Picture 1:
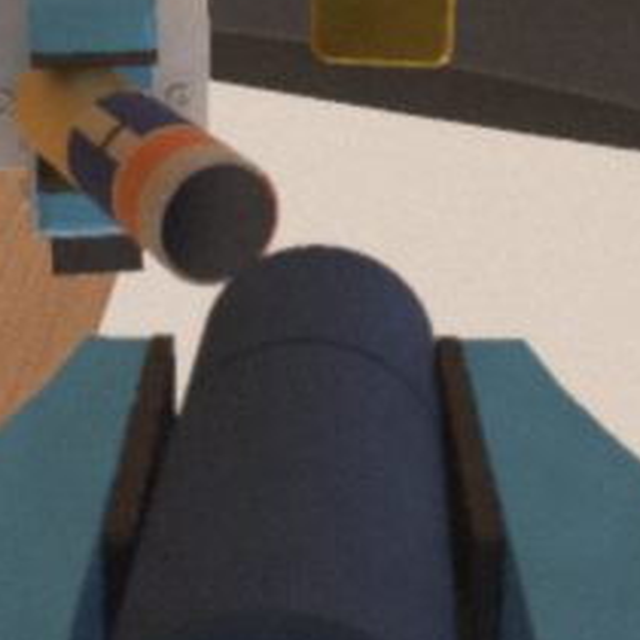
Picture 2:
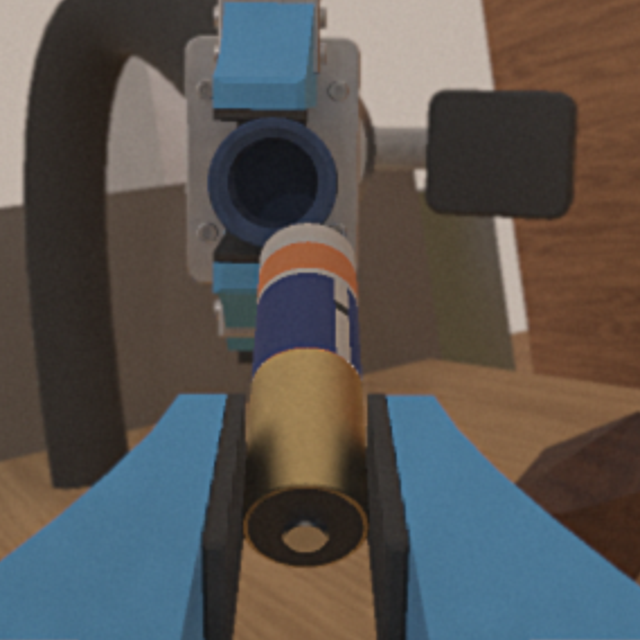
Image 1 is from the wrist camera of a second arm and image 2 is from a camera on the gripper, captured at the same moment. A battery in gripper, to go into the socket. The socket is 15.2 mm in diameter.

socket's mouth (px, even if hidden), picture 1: [318, 352]
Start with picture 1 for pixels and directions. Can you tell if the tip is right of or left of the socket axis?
left
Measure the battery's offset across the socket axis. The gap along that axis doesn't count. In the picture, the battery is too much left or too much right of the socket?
Too much left
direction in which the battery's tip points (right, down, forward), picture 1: [0.48, 0.26, -0.84]
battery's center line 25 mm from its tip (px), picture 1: [132, 155]
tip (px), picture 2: [307, 261]
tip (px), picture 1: [219, 223]
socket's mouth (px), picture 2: [272, 183]
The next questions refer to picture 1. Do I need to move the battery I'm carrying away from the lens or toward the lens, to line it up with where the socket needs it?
I need to move it away from the lens.
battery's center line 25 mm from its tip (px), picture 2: [306, 375]
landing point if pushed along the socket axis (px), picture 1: [197, 289]
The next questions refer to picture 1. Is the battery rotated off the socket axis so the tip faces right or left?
right
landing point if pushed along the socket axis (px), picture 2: [307, 250]
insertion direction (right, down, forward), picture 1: [-0.04, 0.29, -0.96]
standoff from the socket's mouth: 17 mm
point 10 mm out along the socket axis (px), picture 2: [270, 185]
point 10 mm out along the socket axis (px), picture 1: [323, 307]
